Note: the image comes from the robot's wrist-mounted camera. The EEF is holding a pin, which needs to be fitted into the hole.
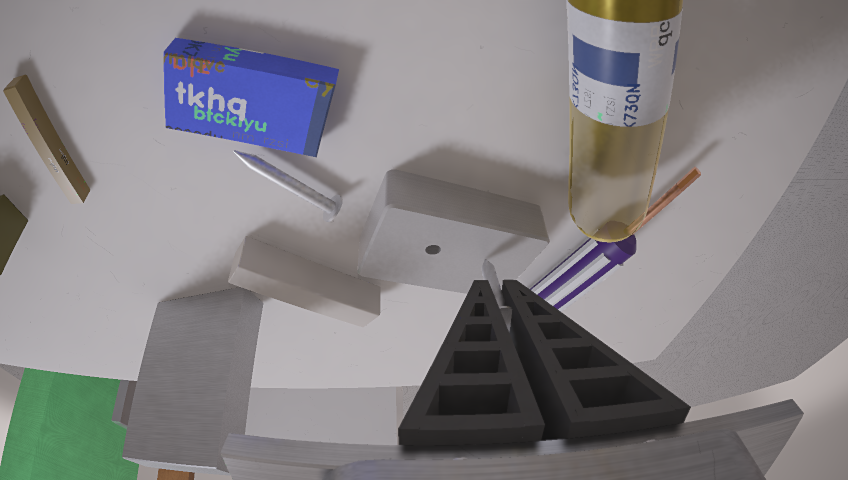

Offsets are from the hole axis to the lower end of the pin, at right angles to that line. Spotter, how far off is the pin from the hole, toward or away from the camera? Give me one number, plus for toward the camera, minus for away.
-9.3 mm

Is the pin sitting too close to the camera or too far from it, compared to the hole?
Too far

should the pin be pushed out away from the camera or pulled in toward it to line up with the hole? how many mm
pulled in toward the camera, 9.3 mm

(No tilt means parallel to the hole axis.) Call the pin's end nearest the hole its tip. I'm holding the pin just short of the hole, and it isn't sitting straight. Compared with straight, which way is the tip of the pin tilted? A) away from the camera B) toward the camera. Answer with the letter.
A

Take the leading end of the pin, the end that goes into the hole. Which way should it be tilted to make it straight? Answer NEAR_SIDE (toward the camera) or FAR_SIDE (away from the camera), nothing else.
NEAR_SIDE

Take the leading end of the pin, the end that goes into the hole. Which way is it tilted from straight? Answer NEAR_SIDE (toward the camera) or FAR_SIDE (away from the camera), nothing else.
FAR_SIDE

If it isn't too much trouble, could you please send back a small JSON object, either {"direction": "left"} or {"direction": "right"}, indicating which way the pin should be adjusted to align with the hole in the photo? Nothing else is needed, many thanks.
{"direction": "left"}

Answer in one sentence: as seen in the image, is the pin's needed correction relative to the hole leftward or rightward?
Its needed correction is leftward.
